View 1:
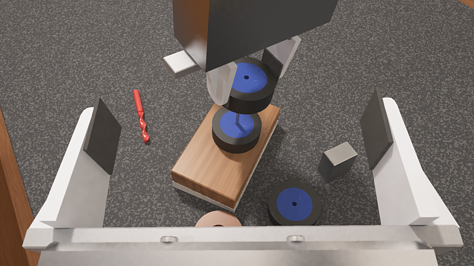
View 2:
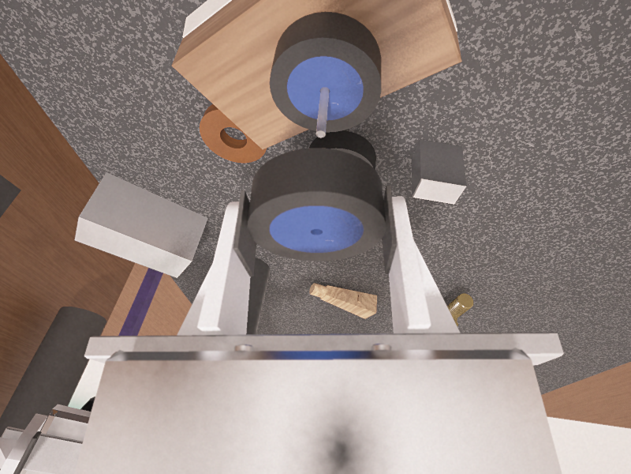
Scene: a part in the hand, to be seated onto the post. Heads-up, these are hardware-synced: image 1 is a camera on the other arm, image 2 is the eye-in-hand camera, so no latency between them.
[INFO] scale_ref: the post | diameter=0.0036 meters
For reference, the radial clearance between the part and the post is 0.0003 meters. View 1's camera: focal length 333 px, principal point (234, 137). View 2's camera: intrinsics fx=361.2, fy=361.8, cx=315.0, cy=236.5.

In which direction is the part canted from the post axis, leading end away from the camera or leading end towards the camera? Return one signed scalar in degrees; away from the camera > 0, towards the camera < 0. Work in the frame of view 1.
-3
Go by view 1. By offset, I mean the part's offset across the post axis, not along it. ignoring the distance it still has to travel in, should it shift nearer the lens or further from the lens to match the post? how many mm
further from the lens, 2.5 mm
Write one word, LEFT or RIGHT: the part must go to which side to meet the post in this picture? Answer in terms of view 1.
LEFT
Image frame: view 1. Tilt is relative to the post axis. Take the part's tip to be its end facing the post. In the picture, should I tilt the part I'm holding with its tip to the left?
No
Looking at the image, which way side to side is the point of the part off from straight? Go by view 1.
Left
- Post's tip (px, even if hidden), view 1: (238, 107)
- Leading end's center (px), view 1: (243, 92)
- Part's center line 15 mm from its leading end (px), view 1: (246, 78)
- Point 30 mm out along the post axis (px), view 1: (241, 83)
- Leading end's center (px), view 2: (316, 191)
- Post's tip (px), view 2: (320, 135)
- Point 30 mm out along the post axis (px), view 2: (313, 201)
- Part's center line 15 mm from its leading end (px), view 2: (316, 227)
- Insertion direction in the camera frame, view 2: [0.08, -0.88, 0.48]
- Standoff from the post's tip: 2.30 cm
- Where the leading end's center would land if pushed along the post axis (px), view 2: (321, 142)
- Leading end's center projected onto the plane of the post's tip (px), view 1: (241, 109)
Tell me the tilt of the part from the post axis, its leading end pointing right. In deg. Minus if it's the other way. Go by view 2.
-4
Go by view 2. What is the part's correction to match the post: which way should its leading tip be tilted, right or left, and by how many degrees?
Right, 4 degrees
